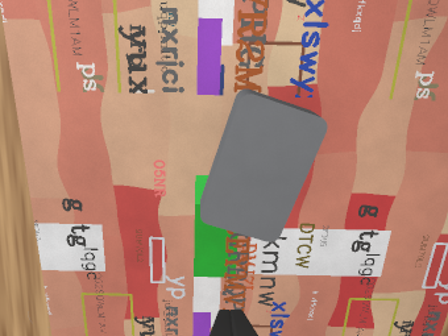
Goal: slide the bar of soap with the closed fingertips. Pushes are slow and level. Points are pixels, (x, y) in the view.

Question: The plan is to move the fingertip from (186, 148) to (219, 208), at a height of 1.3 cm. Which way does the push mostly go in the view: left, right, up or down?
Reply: down

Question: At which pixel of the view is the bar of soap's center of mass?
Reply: (258, 167)

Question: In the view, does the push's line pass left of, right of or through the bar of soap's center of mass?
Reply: Left of it

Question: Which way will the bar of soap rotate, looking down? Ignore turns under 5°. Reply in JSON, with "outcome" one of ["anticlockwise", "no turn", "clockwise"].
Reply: {"outcome": "anticlockwise"}
